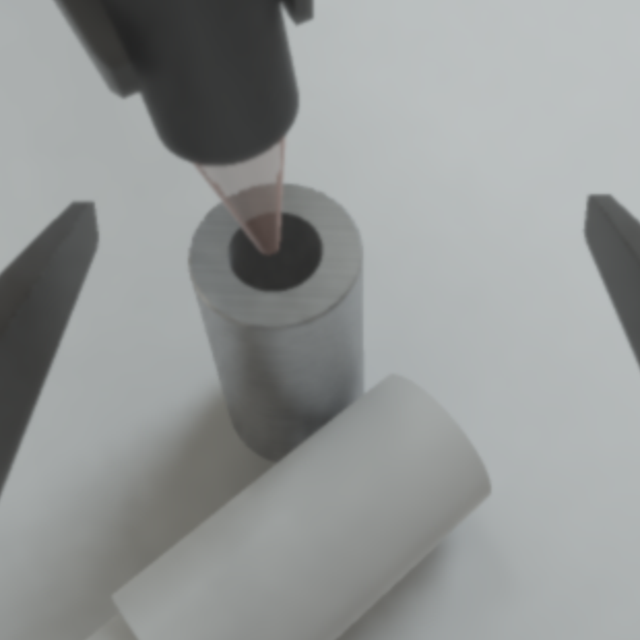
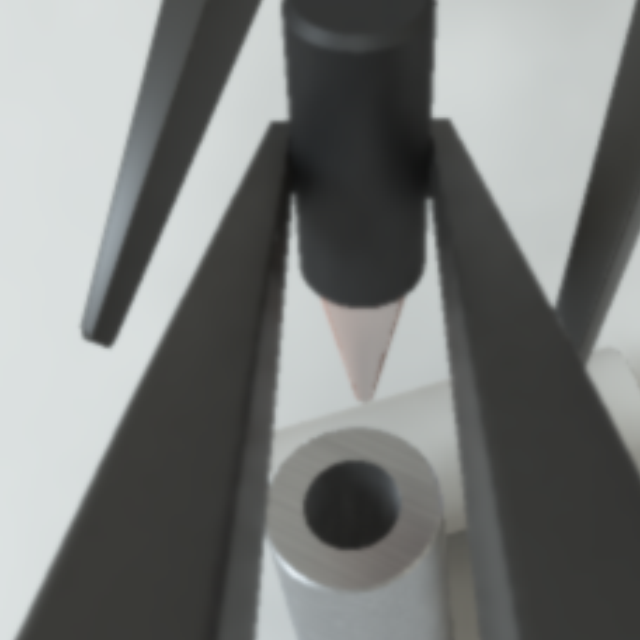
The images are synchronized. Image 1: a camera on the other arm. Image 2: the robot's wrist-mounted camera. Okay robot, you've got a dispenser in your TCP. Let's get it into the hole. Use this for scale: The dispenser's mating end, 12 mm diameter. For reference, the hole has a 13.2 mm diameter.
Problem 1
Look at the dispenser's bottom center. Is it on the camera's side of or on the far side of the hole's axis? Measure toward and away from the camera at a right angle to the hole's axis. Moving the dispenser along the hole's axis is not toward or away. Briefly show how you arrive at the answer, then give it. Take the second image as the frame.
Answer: The second image: bottom at (364, 394), hole at (352, 503)
The first image: bottom at (269, 246), hole at (275, 250)
Let g be the gap along the axis, d the offset away from the second image's camera, and s the offset to the right in the second image
s ≈ 4.0 mm
In the second image it looks 12.9 mm out along the axis: 0.5 g + 0.86 d - 0.02 s = 12.9
In the first image it looks 0.7 mm out along the axis: 0.55 g - 0.76 d - 0.35 s = 0.7
Solving: g = 13.7 mm, d = 7.1 mm
Final answer: far side

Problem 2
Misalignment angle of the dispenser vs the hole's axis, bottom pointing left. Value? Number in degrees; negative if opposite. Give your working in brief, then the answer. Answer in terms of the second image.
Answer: Bottom at (364, 394)
50 mm back along its center line: (360, 101)
If it were straight, that would be at (318, 102)
The difference has a component of 40.6 px right
At about 9.96 px/mm, that's 40.6 / 9.96 = 4.1 mm
Its top leans asin(4.1 / 50) = 5° that way, so its bottom points left
Final answer: +5

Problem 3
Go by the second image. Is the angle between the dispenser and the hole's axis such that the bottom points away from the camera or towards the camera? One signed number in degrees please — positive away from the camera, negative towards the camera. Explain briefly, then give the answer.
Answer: If it were straight, the dispenser would be seen about 35° from end-on
It's seen about 35° from end-on
Its top leans 35 - 35 = 0°
Final answer: 0
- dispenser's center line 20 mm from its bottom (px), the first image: (238, 145)
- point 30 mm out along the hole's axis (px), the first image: (254, 104)
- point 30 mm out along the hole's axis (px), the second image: (326, 368)
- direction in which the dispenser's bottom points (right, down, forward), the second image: [0.02, 0.75, 0.66]
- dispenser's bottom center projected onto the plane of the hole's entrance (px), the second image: (373, 452)
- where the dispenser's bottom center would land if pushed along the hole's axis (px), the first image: (277, 302)
